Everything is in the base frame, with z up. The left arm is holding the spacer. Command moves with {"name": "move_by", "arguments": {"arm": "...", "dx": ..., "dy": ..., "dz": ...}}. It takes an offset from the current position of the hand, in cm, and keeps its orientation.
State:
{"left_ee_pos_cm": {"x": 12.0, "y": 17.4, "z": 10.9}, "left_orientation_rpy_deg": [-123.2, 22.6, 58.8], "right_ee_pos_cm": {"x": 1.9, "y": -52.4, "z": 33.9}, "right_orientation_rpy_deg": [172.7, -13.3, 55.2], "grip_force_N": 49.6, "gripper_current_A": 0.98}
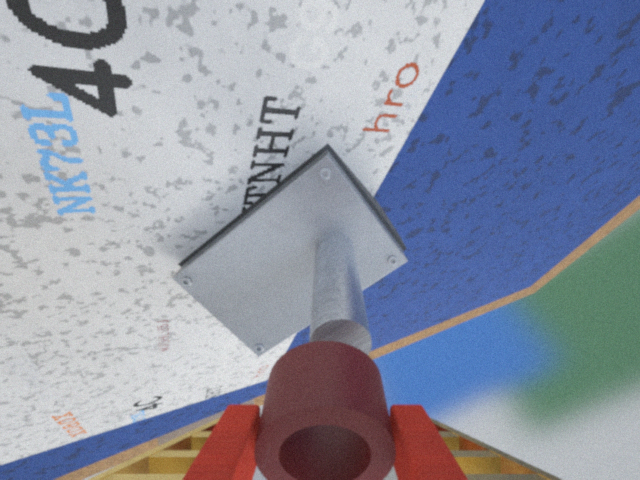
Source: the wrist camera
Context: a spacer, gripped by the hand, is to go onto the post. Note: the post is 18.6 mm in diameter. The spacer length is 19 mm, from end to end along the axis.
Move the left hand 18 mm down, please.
{"name": "move_by", "arguments": {"arm": "left", "dx": 0.0, "dy": 0.0, "dz": -1.8}}
